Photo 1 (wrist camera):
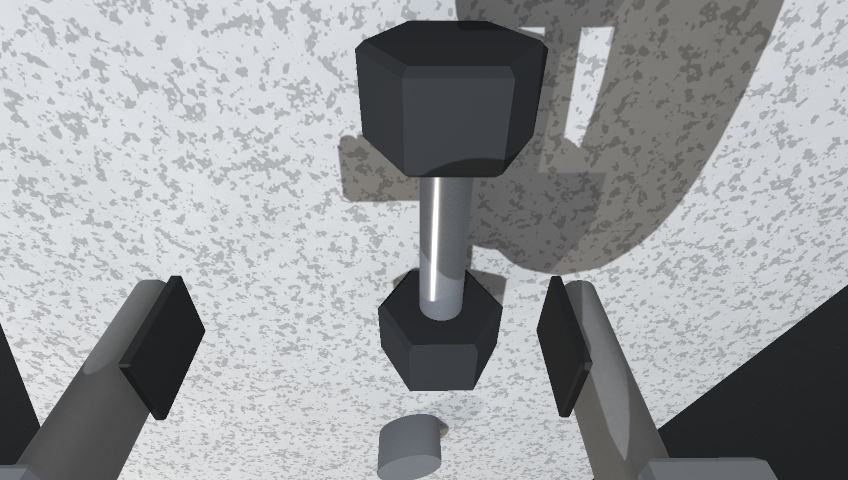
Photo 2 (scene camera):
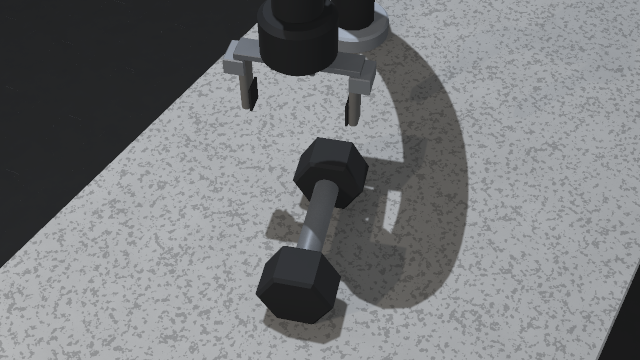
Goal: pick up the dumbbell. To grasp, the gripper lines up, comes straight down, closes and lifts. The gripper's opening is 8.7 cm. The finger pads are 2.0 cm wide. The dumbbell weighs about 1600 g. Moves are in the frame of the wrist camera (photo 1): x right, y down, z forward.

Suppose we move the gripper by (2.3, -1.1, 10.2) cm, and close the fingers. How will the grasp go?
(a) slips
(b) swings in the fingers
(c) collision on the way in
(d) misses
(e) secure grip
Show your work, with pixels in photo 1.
Open fingertips: (352, 250) and (533, 250)
Their height above the table: 4.0 cm
Way in: clear.
The fingers overlap it by 0.3 cm from their tips.
They meet a corner or a slope.
That's too steep for friction to hold.
Answer: a
